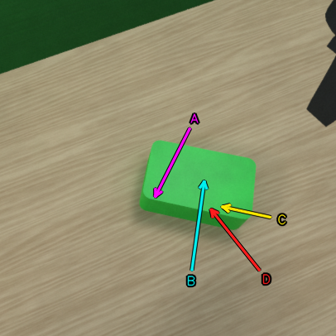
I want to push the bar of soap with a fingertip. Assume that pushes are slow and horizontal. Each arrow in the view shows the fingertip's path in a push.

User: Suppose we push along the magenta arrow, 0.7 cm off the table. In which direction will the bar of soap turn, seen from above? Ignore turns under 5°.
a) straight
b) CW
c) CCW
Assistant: c

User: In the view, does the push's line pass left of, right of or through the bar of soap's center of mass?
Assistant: Left of it

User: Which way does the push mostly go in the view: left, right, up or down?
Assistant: down

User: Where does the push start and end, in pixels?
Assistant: From (189, 128) to (155, 196)
